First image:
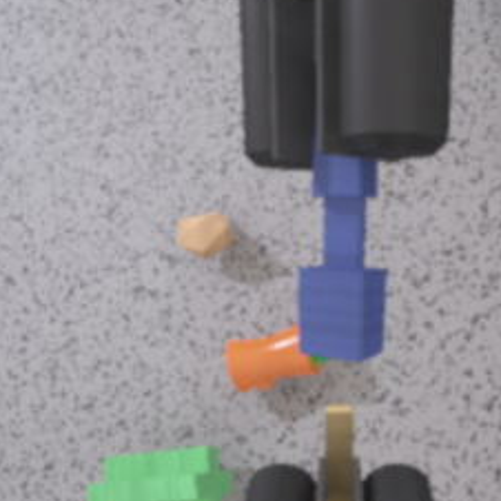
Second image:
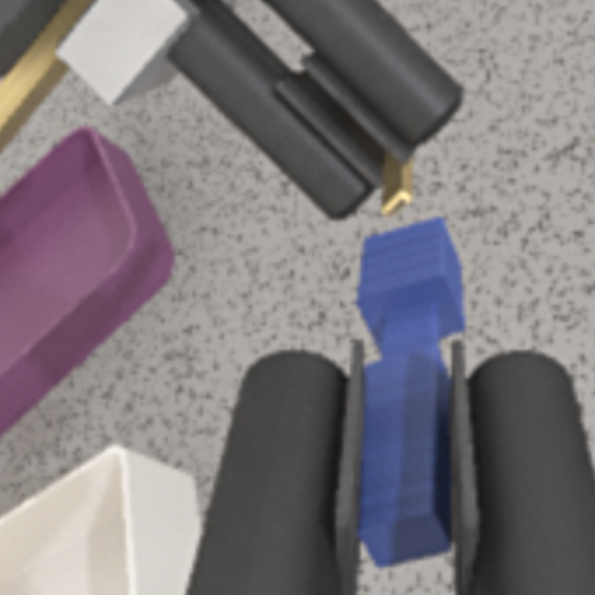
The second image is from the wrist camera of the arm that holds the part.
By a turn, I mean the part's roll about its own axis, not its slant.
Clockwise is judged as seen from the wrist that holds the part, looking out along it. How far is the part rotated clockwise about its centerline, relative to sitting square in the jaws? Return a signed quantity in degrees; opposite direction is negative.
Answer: -19.7
